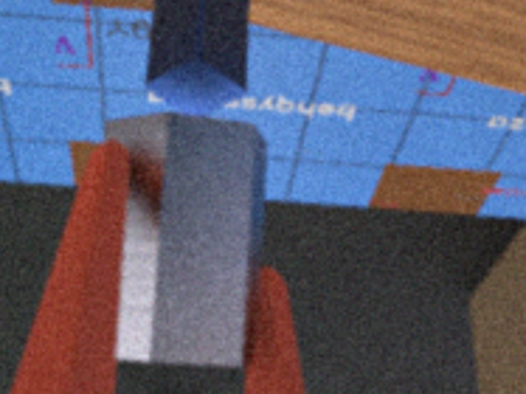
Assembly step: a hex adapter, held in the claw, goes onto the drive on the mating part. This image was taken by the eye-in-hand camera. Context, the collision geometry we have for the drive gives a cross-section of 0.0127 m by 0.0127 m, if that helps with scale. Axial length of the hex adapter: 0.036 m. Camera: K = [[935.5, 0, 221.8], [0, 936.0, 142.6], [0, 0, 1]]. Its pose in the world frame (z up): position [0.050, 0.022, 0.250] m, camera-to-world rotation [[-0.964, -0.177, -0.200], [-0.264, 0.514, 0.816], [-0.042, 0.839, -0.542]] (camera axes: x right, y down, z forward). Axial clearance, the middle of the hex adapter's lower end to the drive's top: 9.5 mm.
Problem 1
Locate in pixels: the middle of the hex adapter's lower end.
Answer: (189, 131)
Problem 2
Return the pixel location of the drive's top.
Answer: (195, 90)
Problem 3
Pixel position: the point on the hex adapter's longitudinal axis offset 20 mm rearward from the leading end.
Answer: (179, 256)
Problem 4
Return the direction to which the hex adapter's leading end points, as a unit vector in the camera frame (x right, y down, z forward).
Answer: [0.07, -0.98, 0.20]
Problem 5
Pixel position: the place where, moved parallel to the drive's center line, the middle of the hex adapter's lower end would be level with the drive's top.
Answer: (192, 84)
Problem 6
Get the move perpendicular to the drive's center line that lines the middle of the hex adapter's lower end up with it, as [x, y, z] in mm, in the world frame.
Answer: [-0.9, 1.6, 0.0]
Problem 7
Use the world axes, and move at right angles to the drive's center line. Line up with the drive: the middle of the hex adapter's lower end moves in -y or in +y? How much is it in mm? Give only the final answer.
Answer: 1.6 mm +y
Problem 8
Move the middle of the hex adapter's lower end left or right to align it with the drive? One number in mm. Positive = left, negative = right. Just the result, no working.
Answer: -0.6
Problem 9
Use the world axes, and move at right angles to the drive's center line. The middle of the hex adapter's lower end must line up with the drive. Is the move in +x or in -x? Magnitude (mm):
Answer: 0.9 mm -x
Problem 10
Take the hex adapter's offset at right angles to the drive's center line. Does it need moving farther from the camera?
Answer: Yes.
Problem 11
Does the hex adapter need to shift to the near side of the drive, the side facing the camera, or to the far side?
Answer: far
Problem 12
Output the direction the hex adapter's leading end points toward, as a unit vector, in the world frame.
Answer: [0.07, -0.36, -0.93]
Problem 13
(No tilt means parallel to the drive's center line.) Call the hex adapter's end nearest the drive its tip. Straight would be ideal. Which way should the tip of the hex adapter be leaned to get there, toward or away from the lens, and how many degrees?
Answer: Away from the lens, 21°
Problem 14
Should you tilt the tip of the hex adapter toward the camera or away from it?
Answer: away
